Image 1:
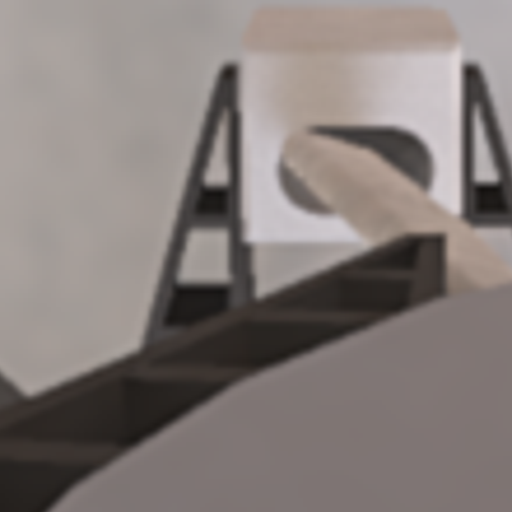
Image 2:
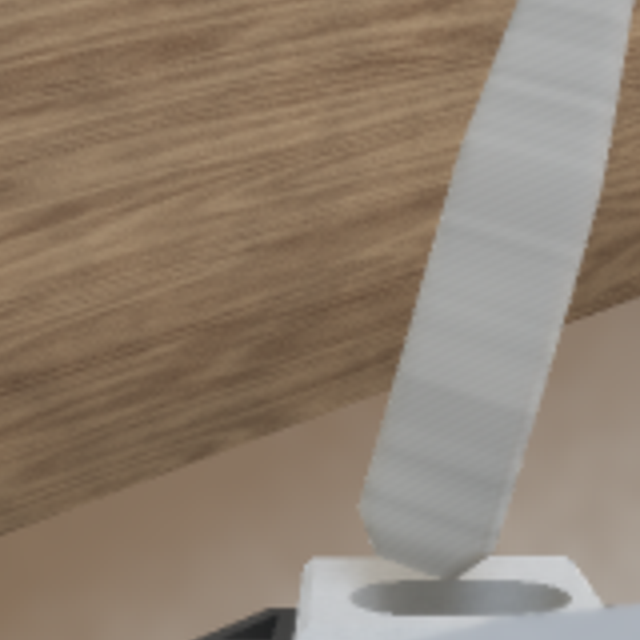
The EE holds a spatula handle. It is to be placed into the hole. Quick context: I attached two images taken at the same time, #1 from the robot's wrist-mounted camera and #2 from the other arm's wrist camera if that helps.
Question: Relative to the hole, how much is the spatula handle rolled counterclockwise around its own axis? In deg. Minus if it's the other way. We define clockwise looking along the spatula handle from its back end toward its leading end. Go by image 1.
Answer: -21
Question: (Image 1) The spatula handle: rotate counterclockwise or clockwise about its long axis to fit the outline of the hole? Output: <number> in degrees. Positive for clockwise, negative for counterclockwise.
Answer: -21
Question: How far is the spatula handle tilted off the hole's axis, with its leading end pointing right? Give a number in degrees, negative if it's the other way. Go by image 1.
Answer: -16
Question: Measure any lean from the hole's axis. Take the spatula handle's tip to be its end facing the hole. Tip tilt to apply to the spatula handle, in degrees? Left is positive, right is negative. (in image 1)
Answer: -16°
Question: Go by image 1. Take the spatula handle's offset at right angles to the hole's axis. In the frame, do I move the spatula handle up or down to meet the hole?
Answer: down
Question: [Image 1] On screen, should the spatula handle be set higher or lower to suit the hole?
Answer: lower
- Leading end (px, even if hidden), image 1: (324, 153)
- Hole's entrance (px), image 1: (356, 171)
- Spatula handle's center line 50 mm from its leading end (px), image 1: (441, 254)
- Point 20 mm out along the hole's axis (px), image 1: (356, 209)
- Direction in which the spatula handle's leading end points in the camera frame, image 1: [-0.37, -0.17, 0.91]
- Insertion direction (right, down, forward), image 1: [-0.11, -0.19, 0.98]
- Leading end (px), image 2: (414, 566)
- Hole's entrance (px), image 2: (460, 597)
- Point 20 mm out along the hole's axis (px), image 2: (464, 397)
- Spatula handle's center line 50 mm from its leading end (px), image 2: (553, 87)
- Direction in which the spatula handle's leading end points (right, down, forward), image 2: [-0.27, 0.95, 0.16]
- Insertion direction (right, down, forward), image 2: [0.00, 0.99, 0.16]
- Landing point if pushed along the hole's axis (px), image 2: (414, 589)
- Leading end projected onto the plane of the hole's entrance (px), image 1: (324, 149)
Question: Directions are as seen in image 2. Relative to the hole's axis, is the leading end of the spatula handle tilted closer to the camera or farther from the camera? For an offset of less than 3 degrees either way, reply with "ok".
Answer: ok
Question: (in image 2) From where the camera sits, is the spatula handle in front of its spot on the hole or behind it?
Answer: behind
